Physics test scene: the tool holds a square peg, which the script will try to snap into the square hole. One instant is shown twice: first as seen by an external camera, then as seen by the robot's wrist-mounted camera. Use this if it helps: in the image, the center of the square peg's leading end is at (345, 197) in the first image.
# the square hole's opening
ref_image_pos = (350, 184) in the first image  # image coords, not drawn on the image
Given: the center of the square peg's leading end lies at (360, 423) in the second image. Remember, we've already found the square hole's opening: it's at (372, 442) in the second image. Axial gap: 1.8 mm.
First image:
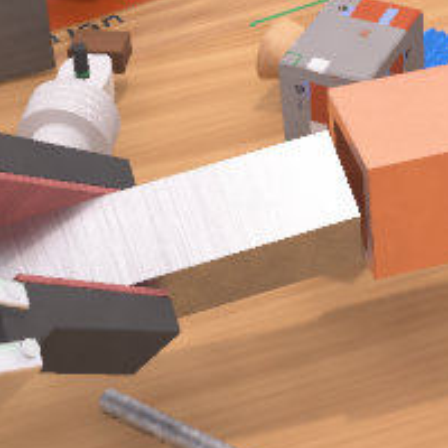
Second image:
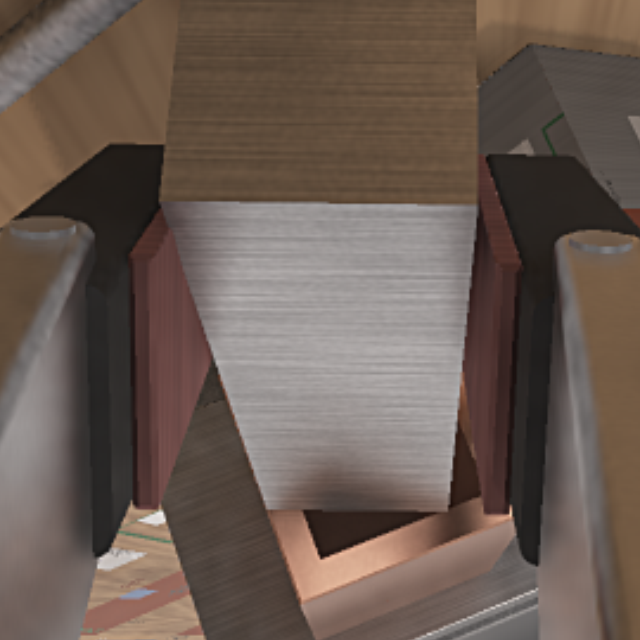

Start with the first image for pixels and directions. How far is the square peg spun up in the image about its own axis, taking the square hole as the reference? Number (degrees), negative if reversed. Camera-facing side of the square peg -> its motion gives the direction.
-22
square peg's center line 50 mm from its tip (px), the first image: (148, 255)
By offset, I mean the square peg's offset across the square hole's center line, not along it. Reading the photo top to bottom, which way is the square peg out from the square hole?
Toward the bottom
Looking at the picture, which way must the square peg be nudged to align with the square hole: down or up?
Up
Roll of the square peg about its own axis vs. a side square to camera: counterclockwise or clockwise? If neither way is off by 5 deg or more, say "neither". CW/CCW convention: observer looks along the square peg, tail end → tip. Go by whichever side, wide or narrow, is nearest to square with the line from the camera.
counterclockwise
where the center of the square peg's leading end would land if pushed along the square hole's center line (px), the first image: (352, 195)
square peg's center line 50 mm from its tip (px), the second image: (346, 280)
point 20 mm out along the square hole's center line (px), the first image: (271, 201)
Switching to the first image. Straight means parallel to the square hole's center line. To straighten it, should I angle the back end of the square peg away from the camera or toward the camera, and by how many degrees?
Toward the camera, 4 degrees
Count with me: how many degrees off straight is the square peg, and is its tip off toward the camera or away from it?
4 degrees, toward the camera.
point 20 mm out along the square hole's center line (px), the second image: (373, 411)
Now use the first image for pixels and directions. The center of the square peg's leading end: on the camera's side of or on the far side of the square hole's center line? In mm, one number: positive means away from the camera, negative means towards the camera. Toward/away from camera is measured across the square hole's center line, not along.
1.2
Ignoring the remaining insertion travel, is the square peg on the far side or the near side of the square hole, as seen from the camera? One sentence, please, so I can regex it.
It is on the far side.
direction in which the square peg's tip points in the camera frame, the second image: [-0.01, 0.45, 0.89]
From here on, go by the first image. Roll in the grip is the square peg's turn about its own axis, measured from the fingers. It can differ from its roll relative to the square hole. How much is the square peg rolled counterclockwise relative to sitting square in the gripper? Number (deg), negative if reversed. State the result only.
0
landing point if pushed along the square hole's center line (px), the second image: (360, 426)
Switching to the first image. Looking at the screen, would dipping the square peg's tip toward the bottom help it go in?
Yes
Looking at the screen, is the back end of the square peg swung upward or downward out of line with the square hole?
downward
